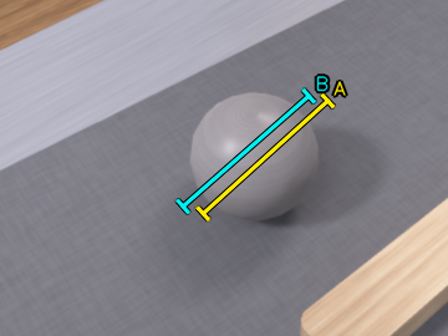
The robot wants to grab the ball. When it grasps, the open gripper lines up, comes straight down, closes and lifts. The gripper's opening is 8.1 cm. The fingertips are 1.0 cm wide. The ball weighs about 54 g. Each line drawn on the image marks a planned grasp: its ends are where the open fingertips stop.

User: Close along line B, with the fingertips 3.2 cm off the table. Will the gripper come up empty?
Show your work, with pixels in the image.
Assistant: Open fingertips: (182, 206) and (308, 96)
Way in: clear.
The fingers overlap it by 2.3 cm from their tips.
Width at the pads: 5.4 cm
Once gripped, the pads press on it about 10° from head-on.
Weight: about 54 g
Center of mass: (254, 156), 0.2 cm horizontally from the middle of where it's gripped
The pads can hold that.
Answer: No.
